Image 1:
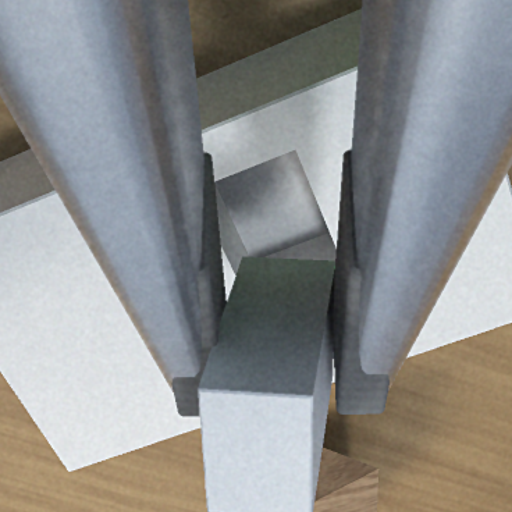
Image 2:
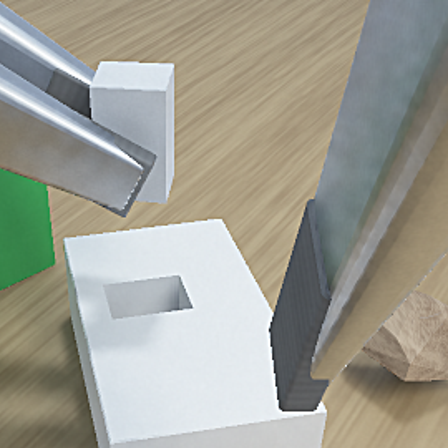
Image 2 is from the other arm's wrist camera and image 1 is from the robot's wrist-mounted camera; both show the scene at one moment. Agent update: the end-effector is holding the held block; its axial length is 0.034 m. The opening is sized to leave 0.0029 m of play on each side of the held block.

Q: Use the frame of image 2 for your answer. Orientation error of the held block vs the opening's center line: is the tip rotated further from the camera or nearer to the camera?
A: further
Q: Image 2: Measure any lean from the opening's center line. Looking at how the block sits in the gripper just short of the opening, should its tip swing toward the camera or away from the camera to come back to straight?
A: Its tip should swing 8° toward the camera.
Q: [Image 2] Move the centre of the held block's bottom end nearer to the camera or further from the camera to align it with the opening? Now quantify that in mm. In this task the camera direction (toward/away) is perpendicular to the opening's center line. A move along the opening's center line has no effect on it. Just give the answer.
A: nearer, 3.2 mm
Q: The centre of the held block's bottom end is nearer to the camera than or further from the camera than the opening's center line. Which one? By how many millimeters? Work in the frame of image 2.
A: further, 3.2 mm
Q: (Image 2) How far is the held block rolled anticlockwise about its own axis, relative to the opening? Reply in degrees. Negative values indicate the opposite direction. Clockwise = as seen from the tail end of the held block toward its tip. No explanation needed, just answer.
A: -21
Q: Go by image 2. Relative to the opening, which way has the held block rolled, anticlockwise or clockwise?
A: clockwise
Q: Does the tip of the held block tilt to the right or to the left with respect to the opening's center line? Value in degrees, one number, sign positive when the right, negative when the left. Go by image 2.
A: 0
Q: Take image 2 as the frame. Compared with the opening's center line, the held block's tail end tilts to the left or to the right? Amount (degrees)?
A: 0 degrees
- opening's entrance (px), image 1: [271, 231]
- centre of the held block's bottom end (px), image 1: [289, 316]
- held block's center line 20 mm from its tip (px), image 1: [271, 393]
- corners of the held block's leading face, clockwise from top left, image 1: [242, 255], [335, 259], [333, 372], [246, 367]
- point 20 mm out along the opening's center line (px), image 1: [271, 284]
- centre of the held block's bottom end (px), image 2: [136, 187]
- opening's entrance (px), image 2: [147, 296]
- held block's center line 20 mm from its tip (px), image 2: [134, 123]
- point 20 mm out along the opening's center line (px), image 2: [145, 240]
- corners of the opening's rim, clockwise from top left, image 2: [102, 284], [179, 274], [193, 308], [112, 319]
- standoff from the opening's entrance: 35.6 mm
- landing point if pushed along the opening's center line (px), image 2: [139, 290]
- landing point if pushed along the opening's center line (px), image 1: [286, 216]
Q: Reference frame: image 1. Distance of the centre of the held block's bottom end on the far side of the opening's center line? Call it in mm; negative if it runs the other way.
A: -2.9
